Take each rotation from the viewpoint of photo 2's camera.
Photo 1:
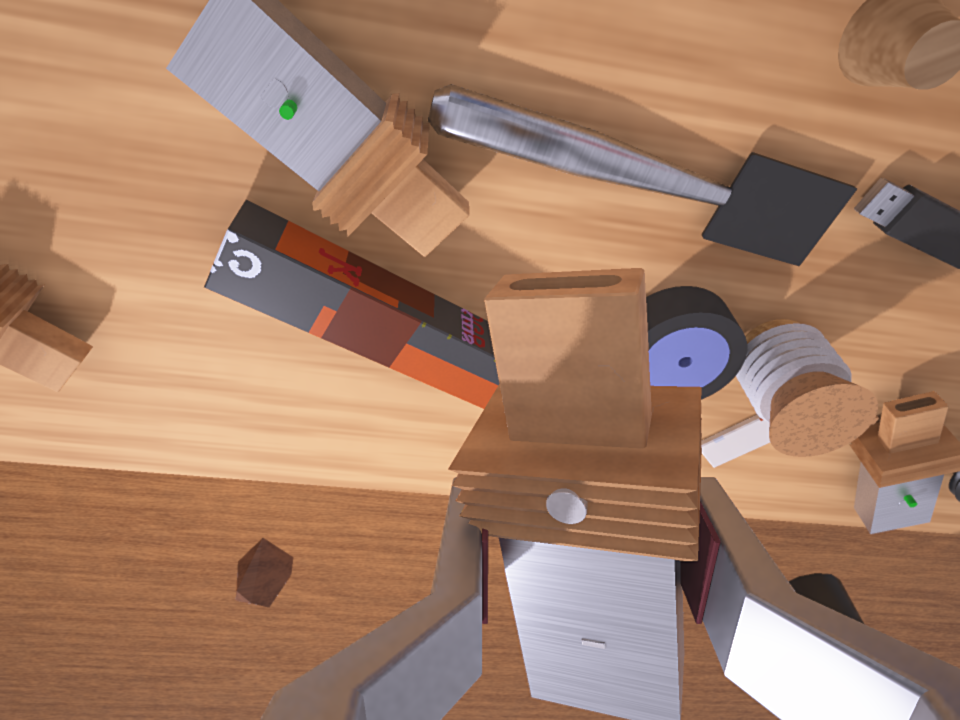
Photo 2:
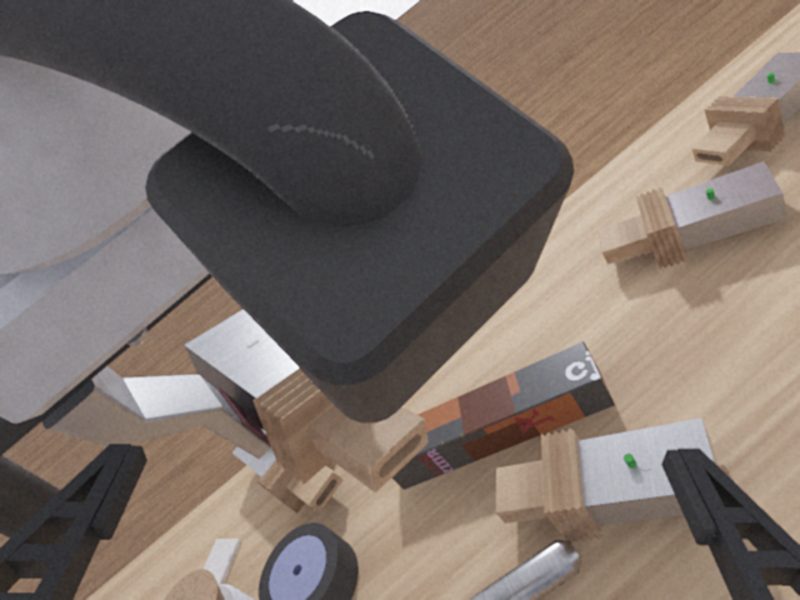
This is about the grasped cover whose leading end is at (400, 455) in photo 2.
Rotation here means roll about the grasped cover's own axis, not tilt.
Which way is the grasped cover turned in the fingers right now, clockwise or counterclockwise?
clockwise
